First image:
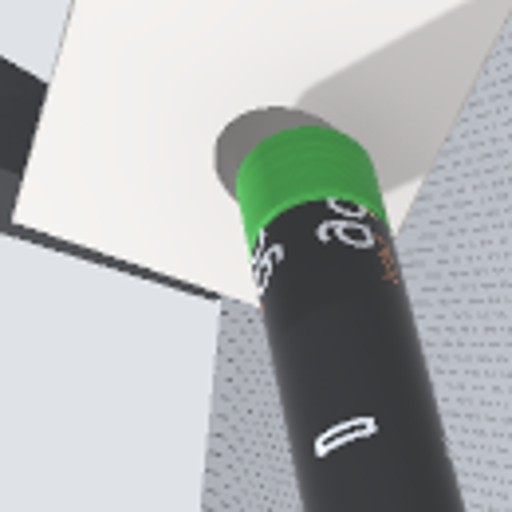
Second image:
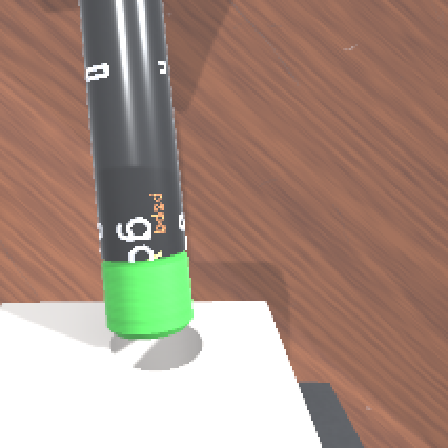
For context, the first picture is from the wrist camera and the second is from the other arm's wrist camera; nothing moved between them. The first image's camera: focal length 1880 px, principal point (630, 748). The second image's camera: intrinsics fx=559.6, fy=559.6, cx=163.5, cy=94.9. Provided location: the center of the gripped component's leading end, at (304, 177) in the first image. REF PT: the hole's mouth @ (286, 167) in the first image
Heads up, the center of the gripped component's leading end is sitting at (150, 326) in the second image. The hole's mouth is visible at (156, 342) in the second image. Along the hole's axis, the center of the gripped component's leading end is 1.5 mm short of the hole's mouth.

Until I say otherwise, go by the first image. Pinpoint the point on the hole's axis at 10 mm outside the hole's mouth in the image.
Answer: (275, 241)
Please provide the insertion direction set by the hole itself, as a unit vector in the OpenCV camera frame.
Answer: [0.00, -0.83, 0.56]
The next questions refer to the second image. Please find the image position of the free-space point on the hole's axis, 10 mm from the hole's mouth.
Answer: (156, 276)
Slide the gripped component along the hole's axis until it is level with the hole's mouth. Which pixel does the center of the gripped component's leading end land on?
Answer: (150, 336)
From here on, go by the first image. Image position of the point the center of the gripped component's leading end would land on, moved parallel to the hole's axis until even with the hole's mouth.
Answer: (306, 166)
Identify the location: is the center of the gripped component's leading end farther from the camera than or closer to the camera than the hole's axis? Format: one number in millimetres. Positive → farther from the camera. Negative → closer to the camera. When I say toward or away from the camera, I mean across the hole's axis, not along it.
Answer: -0.5
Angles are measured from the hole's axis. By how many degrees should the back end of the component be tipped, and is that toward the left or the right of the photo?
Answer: 14°, toward the left.
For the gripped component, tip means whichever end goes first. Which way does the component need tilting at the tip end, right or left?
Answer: Right
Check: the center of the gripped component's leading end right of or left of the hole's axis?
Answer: right
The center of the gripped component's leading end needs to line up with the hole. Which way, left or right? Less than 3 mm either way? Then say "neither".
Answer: neither
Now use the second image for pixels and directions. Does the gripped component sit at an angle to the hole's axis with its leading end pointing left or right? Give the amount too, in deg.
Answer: 5° right
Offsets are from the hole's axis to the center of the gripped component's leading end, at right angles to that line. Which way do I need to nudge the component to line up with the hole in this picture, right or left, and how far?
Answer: Right, 0.8 mm
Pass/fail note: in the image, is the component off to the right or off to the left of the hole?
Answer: Off to the left
